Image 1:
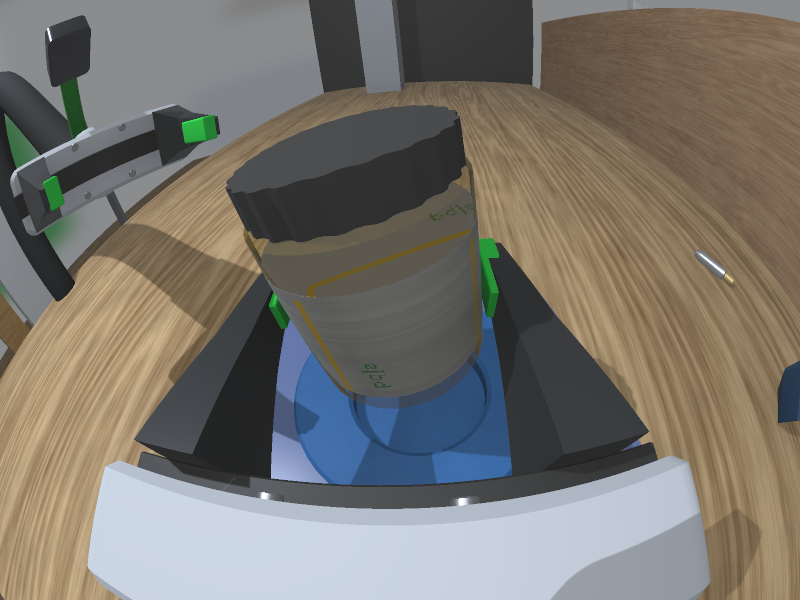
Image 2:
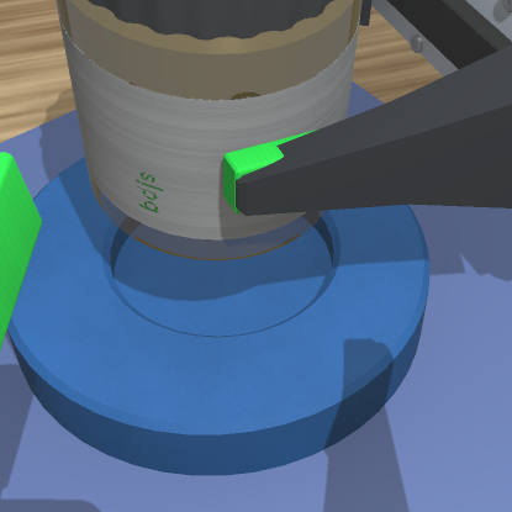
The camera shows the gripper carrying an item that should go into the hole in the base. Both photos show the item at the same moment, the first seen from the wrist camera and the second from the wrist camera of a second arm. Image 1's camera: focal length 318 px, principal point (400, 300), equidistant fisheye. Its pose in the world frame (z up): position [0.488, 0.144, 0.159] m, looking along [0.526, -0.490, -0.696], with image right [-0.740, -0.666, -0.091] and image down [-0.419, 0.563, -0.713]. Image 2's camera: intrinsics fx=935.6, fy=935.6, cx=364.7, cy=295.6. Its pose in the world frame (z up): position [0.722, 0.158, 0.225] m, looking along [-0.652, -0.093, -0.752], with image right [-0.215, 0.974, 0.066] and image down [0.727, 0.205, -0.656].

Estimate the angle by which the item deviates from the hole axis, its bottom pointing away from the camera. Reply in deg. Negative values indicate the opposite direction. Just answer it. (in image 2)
6
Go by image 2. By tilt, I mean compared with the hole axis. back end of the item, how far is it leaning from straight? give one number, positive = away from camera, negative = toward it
-6°
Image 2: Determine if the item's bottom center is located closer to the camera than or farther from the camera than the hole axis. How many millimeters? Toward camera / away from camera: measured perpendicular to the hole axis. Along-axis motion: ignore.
6 mm closer
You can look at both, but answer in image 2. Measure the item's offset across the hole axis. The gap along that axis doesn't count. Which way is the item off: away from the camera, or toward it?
toward
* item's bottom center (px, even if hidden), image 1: (401, 338)
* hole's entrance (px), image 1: (419, 387)
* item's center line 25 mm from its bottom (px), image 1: (386, 292)
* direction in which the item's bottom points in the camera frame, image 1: [0.20, 0.71, 0.68]
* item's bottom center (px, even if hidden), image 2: (216, 167)
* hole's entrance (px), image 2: (222, 244)
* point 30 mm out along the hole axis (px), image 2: (217, 167)
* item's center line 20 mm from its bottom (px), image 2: (215, 111)
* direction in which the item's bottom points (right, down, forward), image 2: [-0.11, 0.57, 0.81]
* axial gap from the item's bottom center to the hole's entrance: 35 mm
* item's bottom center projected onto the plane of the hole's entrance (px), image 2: (222, 260)
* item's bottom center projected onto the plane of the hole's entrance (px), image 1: (407, 383)
